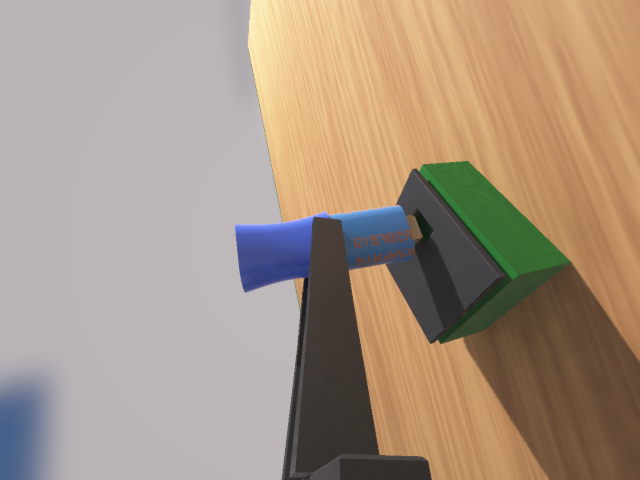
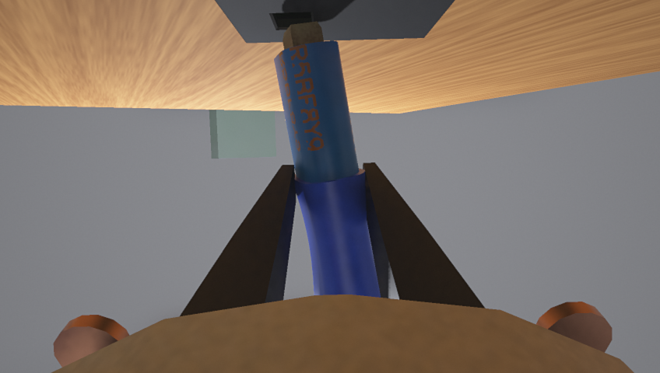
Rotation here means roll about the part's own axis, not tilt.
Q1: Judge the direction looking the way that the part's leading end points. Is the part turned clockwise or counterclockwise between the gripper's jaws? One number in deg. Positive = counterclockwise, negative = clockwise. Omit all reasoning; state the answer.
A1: -16

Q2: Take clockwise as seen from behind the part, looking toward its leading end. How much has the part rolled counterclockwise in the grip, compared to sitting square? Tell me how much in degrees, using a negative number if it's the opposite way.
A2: -16
